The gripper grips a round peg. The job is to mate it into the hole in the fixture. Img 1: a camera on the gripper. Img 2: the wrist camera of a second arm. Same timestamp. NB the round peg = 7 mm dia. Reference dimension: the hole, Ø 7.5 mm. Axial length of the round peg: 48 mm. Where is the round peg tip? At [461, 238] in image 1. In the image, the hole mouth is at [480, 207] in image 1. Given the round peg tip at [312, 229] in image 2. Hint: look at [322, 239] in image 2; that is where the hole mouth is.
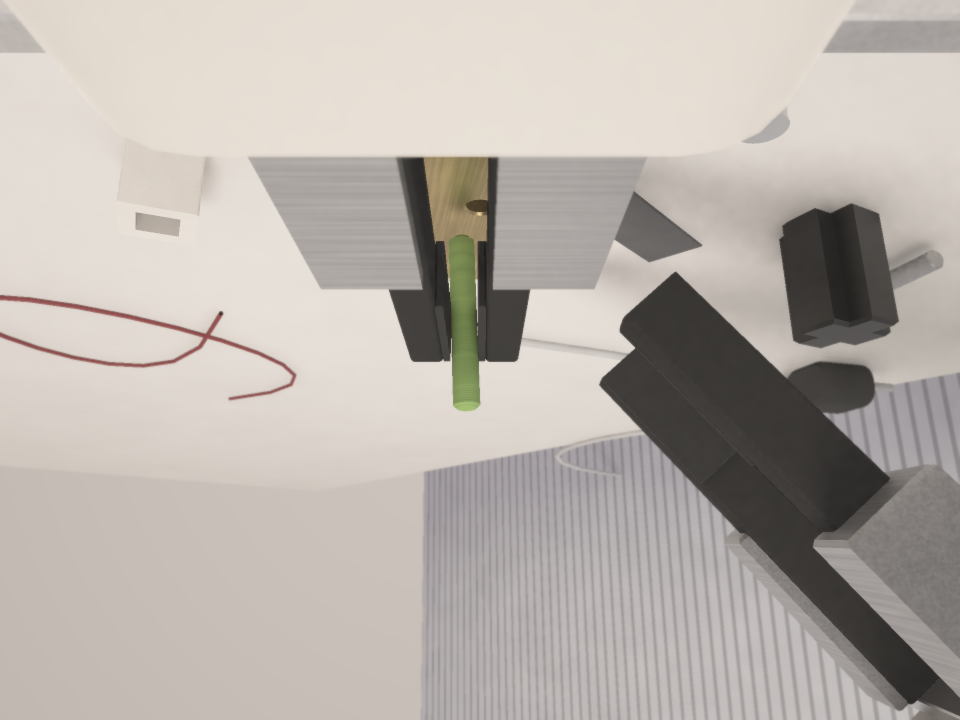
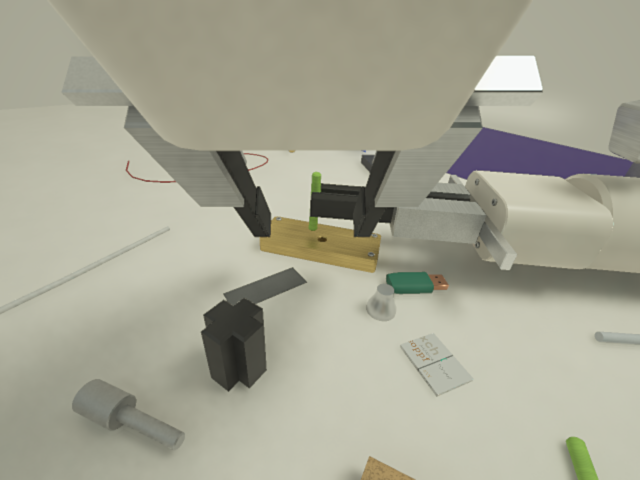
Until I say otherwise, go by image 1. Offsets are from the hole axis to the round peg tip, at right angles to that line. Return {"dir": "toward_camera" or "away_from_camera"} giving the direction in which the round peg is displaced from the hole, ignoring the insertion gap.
{"dir": "away_from_camera"}
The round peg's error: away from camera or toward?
Away from the camera.
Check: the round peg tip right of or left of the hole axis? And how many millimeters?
5.2 mm left
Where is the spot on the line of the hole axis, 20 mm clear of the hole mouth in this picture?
[481, 277]
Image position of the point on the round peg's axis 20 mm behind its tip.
[463, 306]
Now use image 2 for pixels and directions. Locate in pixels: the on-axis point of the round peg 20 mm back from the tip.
[314, 207]
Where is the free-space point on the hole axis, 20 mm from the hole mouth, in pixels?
[323, 217]
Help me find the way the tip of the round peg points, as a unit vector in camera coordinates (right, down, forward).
[-0.07, 0.82, 0.57]
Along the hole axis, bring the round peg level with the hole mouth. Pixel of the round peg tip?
[312, 234]
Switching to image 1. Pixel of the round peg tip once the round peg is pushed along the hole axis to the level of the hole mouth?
[461, 222]
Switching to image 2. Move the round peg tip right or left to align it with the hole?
Right
